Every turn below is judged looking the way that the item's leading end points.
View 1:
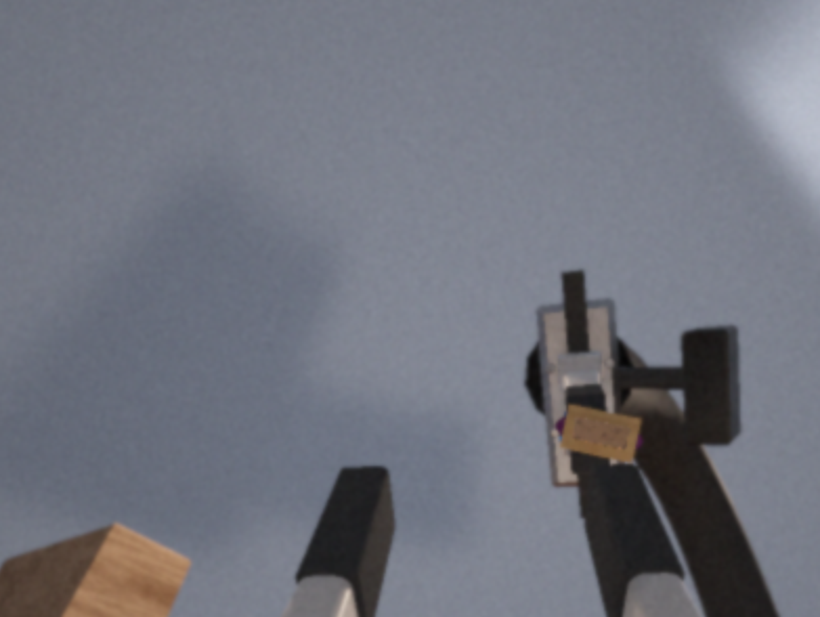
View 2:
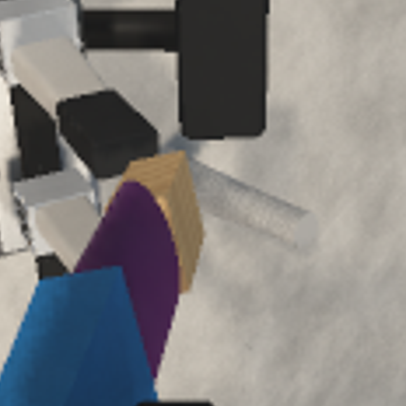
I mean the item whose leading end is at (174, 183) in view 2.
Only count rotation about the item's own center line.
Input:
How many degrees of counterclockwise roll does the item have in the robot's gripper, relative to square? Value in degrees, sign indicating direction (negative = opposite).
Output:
16
